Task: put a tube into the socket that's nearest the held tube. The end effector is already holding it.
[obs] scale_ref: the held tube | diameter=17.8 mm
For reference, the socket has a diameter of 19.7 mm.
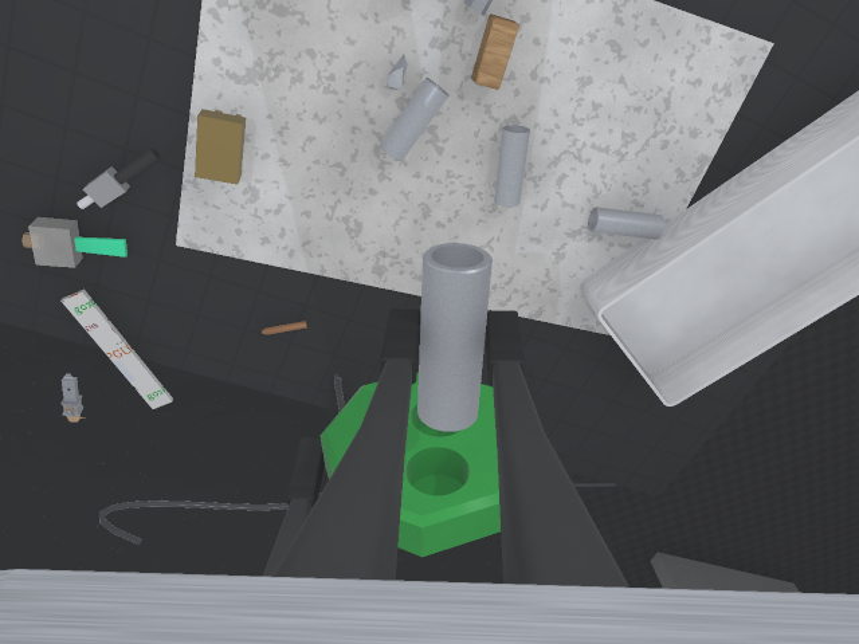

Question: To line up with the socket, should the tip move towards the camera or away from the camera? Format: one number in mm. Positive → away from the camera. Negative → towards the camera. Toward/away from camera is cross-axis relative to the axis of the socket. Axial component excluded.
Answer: -3.6
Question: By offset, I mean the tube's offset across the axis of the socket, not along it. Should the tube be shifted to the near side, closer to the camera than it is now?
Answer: Yes
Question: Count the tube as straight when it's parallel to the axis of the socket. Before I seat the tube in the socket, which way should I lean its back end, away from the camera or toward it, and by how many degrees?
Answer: Toward the camera, by 4 degrees.
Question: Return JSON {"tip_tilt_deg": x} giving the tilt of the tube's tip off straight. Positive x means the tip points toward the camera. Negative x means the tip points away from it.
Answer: {"tip_tilt_deg": 4}
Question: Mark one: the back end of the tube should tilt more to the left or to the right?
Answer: left
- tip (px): (447,411)
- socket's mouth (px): (437,470)
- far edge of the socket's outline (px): (437,447)
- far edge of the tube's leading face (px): (447,393)
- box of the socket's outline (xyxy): [405, 447, 469, 495]
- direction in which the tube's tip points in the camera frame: [-0.04, 0.86, 0.51]
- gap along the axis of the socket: 21.2 mm
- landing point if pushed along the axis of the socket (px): (447,461)
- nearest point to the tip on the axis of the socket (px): (437,420)
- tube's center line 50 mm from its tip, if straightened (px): (449,263)
